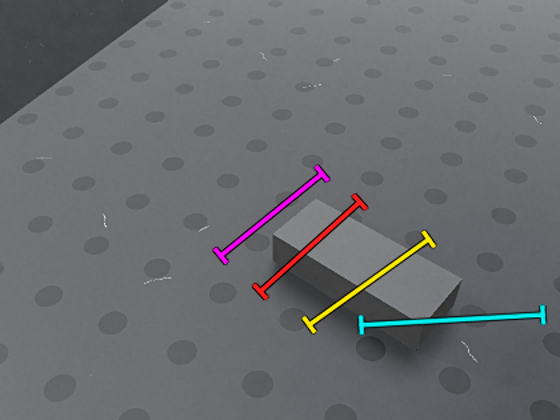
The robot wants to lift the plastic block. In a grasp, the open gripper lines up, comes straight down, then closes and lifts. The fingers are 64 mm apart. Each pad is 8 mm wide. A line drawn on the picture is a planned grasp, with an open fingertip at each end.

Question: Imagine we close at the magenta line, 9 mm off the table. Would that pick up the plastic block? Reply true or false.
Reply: false
